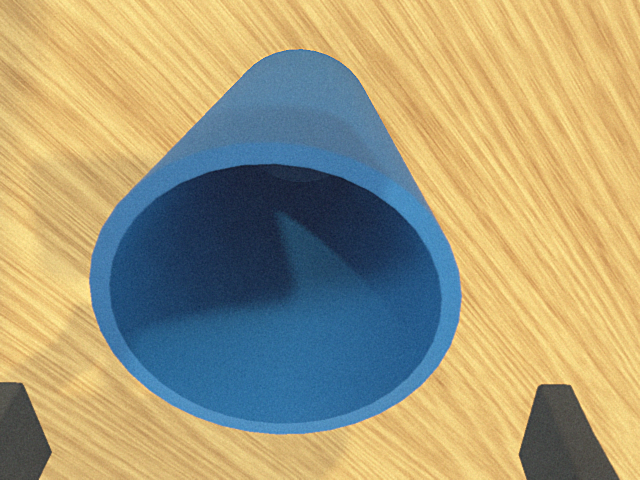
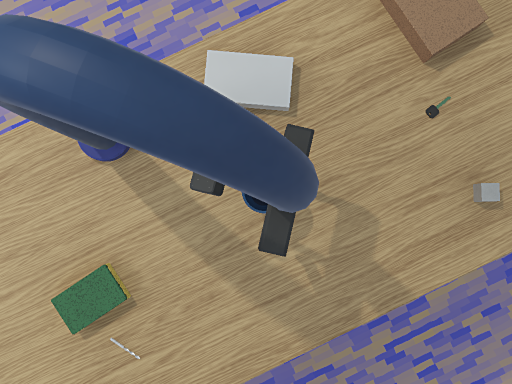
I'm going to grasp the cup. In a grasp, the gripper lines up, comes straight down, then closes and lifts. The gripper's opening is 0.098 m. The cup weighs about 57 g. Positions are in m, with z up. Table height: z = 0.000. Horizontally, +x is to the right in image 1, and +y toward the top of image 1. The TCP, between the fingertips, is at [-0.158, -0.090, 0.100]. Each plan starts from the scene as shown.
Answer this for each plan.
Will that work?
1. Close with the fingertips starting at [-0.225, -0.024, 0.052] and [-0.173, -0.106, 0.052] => No.
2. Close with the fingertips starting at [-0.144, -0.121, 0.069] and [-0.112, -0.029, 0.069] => No.
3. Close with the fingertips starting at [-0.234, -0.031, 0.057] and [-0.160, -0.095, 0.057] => No.
